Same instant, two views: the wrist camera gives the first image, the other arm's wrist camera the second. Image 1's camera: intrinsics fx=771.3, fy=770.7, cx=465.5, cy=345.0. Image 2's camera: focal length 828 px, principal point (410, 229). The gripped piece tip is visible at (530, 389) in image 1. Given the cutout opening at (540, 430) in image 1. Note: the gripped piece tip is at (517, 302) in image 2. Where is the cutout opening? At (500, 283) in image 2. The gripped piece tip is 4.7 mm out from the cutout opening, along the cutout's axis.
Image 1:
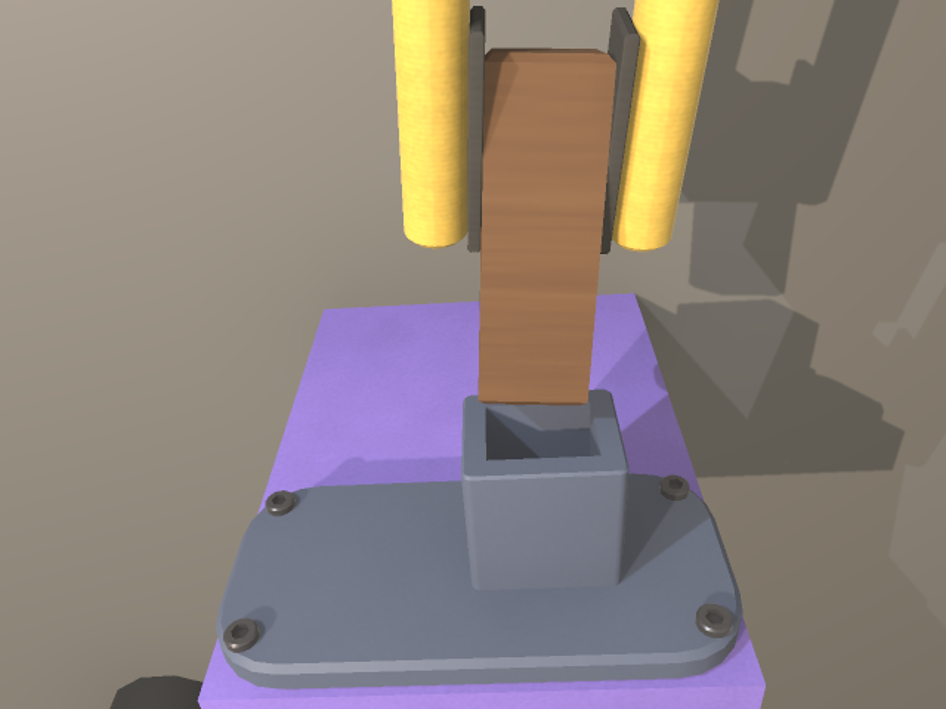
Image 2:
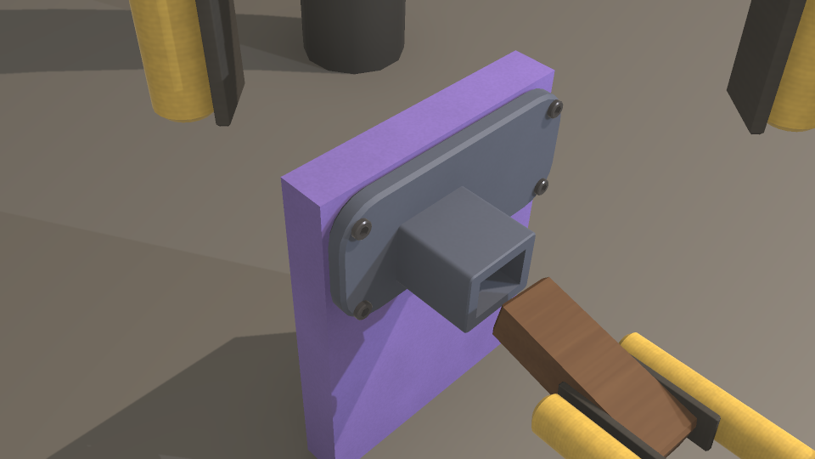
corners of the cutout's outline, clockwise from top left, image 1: (485, 406), (590, 402), (601, 455), (486, 460)
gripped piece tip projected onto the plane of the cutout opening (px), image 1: (531, 414)
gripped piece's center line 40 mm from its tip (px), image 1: (544, 105)

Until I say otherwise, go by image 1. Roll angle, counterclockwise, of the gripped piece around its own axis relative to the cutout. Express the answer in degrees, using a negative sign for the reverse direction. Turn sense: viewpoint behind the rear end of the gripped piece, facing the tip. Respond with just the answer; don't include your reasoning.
0

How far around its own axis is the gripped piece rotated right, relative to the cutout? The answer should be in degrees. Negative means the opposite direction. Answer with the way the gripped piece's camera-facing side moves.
0
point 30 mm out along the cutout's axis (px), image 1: (537, 244)
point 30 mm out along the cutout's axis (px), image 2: (606, 358)
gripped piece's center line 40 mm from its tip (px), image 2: (645, 430)

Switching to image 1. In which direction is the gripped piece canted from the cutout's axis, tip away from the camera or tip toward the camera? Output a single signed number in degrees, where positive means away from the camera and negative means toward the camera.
-10

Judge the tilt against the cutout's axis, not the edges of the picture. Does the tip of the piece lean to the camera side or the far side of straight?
It leans to the camera side, by 10°.
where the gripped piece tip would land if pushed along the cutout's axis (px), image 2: (502, 291)

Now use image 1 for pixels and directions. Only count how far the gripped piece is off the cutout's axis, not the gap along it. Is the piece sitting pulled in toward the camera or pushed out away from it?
Pushed out away from the camera, 3.6 mm.

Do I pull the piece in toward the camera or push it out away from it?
Pull it in toward the camera, 3.6 mm.
